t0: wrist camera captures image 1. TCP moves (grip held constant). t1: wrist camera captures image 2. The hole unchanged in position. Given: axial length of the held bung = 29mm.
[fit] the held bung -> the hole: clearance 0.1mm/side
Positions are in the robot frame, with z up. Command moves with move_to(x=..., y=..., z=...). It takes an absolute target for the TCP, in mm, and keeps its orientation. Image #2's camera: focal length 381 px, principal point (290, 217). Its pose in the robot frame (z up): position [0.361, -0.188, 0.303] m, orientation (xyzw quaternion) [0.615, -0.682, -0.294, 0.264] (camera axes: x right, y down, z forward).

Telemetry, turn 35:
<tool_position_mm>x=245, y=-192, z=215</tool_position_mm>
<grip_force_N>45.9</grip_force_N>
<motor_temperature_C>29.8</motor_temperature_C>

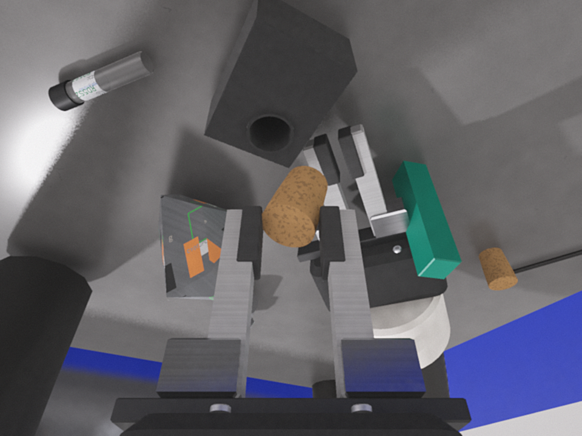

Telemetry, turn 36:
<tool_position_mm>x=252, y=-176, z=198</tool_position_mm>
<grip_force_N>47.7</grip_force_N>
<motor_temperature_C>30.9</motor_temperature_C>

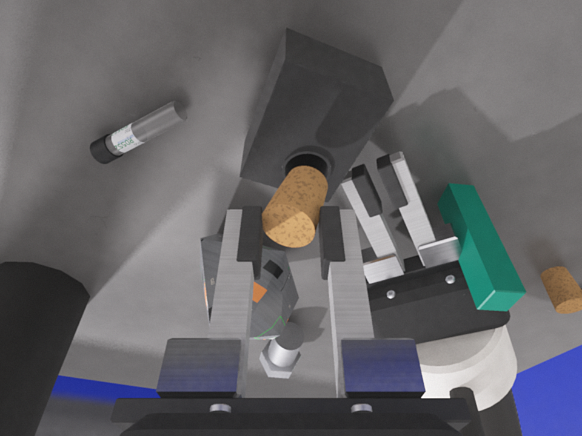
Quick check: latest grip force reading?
47.7 N

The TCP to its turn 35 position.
move_to(x=245, y=-192, z=215)

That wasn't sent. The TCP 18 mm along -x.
move_to(x=234, y=-176, z=198)
